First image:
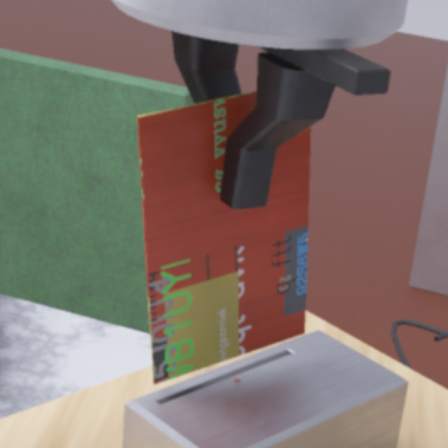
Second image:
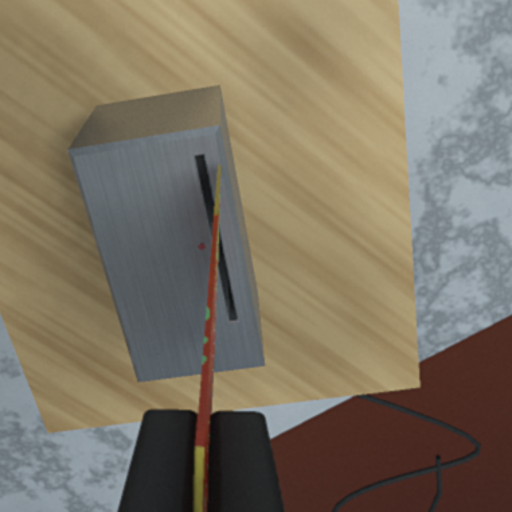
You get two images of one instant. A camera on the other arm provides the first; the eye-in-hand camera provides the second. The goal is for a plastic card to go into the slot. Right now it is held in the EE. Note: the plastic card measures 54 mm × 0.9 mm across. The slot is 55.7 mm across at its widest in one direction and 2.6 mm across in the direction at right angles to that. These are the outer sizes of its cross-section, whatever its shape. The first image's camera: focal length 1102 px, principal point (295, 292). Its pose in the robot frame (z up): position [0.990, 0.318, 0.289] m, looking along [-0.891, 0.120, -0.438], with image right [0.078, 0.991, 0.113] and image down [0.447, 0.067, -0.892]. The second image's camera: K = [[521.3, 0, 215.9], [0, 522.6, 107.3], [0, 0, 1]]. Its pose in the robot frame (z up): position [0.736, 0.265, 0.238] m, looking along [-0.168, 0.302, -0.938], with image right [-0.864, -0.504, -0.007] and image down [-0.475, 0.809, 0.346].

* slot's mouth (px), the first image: (227, 375)
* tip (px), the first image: (231, 358)
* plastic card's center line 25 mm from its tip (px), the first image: (230, 289)
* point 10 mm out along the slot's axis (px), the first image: (230, 347)
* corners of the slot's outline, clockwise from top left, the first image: (155, 400), (287, 349), (293, 352), (160, 403)
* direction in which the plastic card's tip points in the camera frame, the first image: [-0.02, 0.85, 0.52]
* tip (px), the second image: (216, 259)
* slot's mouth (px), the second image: (217, 243)
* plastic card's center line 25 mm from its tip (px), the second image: (213, 315)
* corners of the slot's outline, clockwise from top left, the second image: (194, 156), (203, 155), (237, 320), (229, 322)
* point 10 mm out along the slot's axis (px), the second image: (217, 266)
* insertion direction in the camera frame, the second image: [0.01, -0.35, 0.94]
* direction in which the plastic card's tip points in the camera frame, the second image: [0.03, -0.22, 0.97]
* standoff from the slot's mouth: 6.0 mm
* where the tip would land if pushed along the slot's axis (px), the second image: (216, 246)
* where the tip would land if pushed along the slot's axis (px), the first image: (230, 374)
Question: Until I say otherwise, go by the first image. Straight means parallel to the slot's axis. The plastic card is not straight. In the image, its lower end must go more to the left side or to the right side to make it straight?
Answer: left
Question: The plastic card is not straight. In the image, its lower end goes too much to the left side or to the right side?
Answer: right
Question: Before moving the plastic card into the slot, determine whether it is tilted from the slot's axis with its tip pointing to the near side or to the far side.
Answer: far side
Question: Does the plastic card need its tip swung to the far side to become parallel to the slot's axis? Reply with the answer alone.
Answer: no
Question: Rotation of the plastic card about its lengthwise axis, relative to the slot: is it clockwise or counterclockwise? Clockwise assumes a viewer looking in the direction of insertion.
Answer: clockwise
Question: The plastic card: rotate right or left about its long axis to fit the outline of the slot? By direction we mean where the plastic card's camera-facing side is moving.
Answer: right
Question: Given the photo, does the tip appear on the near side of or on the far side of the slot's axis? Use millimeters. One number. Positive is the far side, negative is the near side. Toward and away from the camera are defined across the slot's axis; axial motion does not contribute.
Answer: 0.2
